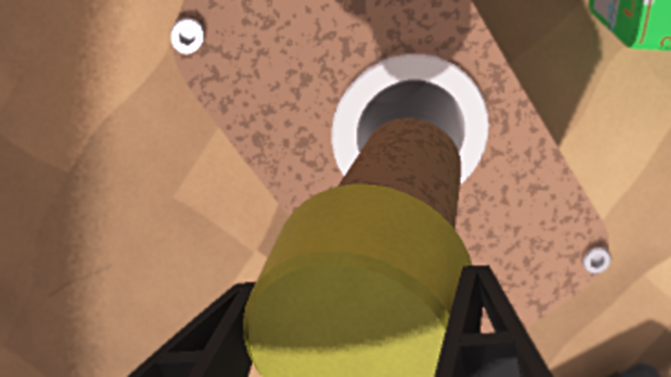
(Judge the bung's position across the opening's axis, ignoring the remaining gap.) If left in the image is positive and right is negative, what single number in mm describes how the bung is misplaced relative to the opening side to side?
+1.4 mm
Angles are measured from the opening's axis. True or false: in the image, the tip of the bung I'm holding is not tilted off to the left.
True
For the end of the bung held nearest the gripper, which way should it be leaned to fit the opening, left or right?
right
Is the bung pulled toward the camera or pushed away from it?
pulled
